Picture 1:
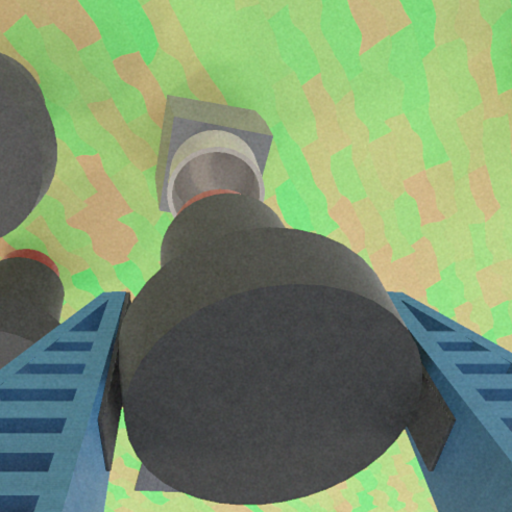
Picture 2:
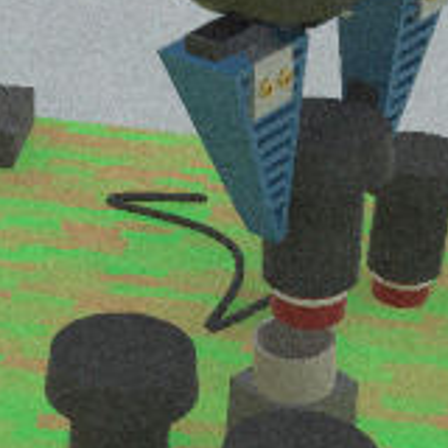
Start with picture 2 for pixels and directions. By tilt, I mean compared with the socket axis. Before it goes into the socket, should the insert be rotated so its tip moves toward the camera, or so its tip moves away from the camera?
It should be rotated so its tip moves away from the camera.

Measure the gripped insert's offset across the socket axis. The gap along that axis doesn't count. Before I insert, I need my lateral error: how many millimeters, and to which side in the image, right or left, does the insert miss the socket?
4.4 mm, right

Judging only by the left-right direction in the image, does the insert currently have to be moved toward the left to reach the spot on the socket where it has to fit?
Yes

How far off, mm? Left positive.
-4.4 mm

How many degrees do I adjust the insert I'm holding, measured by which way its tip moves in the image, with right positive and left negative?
2°

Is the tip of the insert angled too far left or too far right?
Too far left

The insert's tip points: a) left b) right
a

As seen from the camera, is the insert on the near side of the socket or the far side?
near
